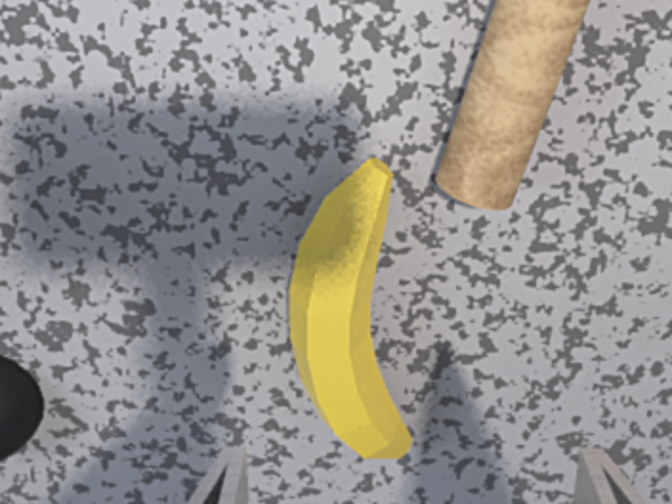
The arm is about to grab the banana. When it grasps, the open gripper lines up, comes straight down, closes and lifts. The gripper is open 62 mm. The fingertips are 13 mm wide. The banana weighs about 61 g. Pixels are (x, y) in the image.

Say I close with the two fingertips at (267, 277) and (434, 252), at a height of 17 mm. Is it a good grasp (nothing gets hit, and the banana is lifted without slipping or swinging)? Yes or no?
No
